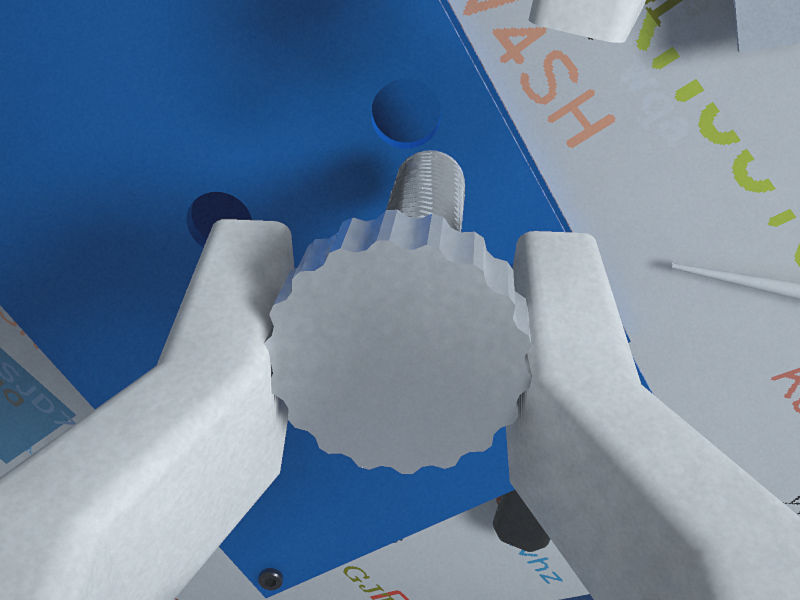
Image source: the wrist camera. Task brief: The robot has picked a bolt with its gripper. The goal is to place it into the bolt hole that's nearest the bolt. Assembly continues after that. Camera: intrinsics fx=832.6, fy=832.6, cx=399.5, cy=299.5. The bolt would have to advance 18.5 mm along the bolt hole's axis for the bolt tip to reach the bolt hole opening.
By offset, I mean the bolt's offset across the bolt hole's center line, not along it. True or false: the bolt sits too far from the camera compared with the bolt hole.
True

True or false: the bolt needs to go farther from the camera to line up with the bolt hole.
False

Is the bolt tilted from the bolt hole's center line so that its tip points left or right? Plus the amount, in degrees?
right, 4°

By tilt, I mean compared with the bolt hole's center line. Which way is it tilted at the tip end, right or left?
right

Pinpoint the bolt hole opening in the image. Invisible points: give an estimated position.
(406, 114)

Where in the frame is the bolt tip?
(430, 182)

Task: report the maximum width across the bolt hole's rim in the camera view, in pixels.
70 px

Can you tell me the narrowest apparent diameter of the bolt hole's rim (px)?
69 px

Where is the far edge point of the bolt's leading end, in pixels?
(430, 214)

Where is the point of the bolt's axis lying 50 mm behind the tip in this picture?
(404, 321)

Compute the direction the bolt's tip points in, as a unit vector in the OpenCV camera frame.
[0.09, -0.45, 0.89]

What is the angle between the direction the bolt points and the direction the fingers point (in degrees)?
20°

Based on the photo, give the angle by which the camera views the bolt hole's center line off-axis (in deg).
15°

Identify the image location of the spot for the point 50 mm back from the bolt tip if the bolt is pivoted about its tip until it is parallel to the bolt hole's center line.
(437, 323)

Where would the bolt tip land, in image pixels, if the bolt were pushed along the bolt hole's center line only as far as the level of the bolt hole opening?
(429, 150)

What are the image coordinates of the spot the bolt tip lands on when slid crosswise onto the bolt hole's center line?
(404, 142)
